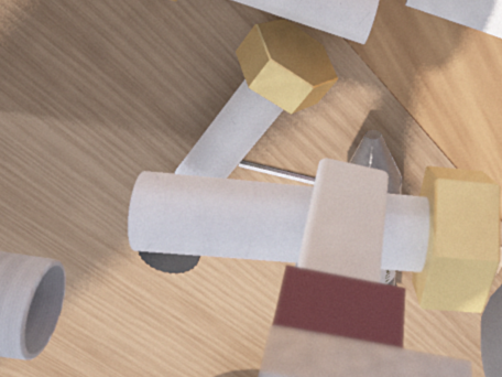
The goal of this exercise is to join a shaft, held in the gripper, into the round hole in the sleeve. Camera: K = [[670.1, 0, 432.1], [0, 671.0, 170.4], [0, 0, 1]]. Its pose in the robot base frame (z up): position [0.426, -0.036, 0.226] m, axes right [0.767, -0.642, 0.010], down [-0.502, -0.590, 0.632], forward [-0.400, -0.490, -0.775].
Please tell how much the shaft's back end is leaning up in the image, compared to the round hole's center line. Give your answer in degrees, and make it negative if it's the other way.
4.6
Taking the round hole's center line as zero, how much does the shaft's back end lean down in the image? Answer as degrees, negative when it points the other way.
-4.6
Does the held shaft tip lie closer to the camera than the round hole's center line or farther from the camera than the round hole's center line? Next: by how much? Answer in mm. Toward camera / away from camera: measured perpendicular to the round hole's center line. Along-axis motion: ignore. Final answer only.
Closer, 12.1 mm
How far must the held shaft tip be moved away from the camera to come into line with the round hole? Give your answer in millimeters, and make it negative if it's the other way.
12.1
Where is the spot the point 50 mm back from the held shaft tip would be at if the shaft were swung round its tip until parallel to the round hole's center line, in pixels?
[365, 247]
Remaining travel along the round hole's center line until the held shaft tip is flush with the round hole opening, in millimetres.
17.7 mm
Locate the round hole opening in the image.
[45, 309]
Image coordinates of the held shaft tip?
[140, 210]
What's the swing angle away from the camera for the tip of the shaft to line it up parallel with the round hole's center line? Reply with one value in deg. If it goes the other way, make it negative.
-1.2
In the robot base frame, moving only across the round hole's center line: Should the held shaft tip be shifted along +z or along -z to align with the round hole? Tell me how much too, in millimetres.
+z, 10.9 mm
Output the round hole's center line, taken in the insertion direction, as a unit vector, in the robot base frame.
[-0.59, 0.81, 0.00]
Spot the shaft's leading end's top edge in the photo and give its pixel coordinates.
[146, 171]
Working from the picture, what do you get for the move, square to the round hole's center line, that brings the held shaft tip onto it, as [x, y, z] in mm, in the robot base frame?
[-20.1, -14.7, 10.9]
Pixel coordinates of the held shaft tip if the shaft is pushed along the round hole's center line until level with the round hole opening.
[54, 196]
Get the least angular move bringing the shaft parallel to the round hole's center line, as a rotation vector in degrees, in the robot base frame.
[-2, -2, -4]
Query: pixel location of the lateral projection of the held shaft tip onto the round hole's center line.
[127, 320]
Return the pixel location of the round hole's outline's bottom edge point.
[34, 354]
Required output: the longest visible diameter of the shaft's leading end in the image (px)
80 px
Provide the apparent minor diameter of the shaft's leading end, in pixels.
21 px
